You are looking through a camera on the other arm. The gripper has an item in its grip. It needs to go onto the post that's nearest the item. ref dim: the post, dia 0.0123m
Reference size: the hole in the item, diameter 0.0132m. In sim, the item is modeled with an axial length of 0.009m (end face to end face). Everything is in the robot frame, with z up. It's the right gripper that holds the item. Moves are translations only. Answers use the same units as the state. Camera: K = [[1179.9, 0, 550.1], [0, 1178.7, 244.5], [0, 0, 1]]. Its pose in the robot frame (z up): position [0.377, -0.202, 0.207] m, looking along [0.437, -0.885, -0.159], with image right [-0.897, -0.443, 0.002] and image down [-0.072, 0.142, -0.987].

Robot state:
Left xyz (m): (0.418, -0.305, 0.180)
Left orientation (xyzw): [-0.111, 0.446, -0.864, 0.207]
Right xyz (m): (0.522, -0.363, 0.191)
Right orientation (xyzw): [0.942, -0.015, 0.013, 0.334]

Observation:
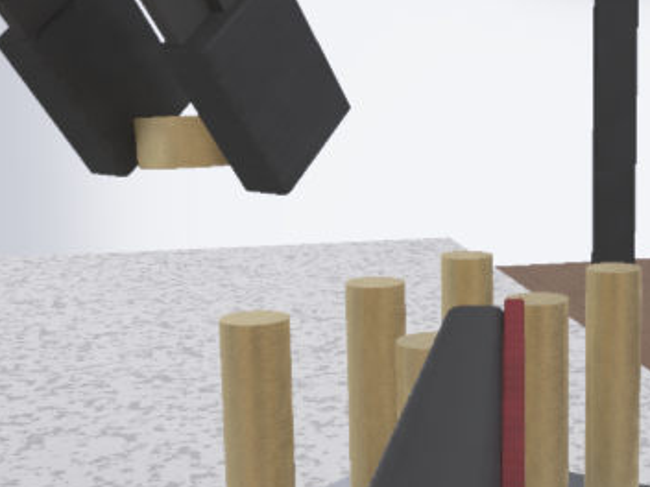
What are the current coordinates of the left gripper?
(0.418, -0.305, 0.180)
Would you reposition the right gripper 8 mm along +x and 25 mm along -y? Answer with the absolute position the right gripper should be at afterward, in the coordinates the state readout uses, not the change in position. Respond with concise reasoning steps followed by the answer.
Now at (0.522, -0.363, 0.191)
Move by (0.008, -0.025, 0.000)
x: 0.522 + 0.008 = 0.530
y: -0.363 - 0.025 = -0.388
z: 0.191 + 0.000 = 0.191
=> (0.530, -0.388, 0.191)
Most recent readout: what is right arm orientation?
[0.942, -0.015, 0.013, 0.334]
